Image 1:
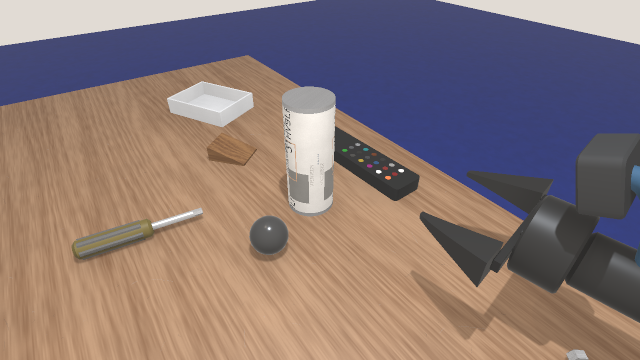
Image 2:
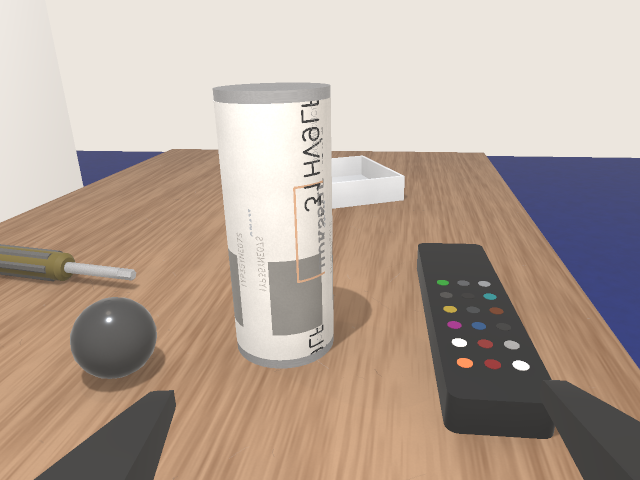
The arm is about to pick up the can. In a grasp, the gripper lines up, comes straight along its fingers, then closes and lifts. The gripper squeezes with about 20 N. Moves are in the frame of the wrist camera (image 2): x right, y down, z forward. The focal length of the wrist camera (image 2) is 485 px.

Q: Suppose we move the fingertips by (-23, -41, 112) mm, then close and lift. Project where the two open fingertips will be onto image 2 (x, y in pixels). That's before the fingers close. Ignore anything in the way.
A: (197, 222) and (373, 218)

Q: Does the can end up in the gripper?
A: No.

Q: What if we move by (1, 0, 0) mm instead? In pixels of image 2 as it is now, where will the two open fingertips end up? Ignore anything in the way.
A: (180, 397) and (545, 387)

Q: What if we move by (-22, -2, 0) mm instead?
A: (71, 388) and (437, 378)

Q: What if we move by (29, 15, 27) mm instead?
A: (314, 420) and (605, 413)

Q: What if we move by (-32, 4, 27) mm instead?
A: (85, 381) and (376, 374)

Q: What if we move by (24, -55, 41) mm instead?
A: (298, 166) and (560, 159)

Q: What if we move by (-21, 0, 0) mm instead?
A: (74, 397) and (440, 387)

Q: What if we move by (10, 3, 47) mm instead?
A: (251, 358) and (503, 352)
